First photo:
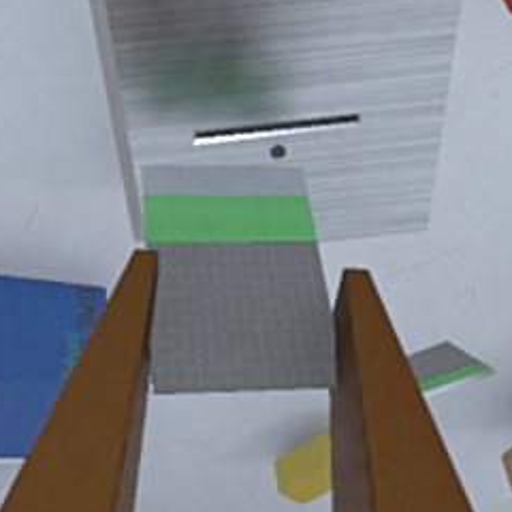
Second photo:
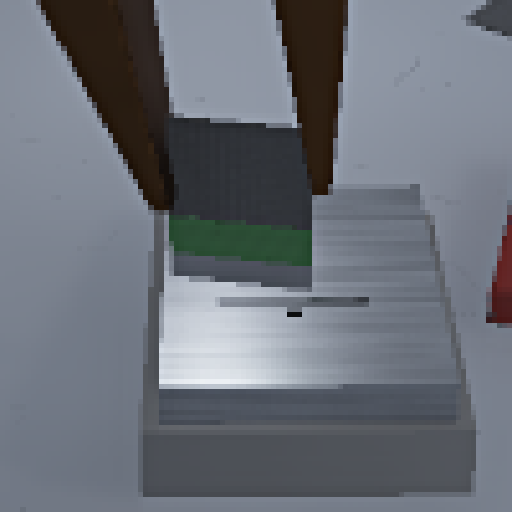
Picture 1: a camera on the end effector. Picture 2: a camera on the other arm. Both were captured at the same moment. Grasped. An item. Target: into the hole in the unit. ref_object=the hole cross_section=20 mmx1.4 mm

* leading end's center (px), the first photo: (223, 167)
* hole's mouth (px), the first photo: (277, 128)
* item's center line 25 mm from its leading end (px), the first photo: (250, 381)
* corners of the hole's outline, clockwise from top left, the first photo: (195, 133), (359, 115), (358, 123), (195, 142)
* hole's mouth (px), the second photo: (293, 301)
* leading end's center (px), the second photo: (241, 281)
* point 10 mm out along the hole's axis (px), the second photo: (293, 236)
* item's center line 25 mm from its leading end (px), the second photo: (239, 128)
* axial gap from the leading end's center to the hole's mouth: 4 mm
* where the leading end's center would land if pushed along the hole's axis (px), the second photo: (241, 307)
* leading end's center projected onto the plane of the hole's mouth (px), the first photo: (219, 143)
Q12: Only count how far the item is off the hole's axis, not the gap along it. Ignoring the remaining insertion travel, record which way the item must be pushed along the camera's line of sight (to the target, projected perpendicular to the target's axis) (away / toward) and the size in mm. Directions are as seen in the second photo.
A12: Away, 2 mm
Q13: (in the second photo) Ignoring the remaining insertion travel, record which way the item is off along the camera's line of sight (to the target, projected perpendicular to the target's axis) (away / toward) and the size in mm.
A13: Toward, 2 mm
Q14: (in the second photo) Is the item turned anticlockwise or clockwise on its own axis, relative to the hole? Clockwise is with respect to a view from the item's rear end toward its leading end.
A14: clockwise
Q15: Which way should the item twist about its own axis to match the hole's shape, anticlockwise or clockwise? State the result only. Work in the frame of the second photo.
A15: anticlockwise
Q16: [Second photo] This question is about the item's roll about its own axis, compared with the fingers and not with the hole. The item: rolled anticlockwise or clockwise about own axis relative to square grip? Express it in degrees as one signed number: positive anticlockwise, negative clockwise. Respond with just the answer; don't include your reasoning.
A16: -7
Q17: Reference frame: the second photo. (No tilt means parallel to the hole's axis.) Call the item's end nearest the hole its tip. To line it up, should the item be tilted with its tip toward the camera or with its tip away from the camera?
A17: Tilt it 10° with its tip toward the camera.
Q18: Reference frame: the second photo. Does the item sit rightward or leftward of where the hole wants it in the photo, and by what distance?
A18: Leftward, 7 mm
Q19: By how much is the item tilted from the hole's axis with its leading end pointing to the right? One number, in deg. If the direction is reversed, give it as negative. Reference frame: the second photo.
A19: 0
